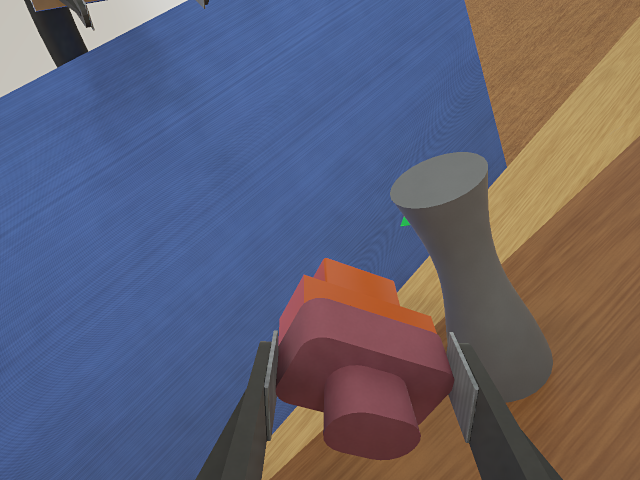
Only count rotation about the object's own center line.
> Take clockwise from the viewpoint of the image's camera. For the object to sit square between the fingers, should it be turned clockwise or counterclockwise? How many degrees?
Counterclockwise, 24.1 deg

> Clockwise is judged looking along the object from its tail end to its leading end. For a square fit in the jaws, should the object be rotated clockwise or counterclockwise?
Counterclockwise

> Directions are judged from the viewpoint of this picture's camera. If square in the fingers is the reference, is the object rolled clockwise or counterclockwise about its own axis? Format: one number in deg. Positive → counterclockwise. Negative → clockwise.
-24.1
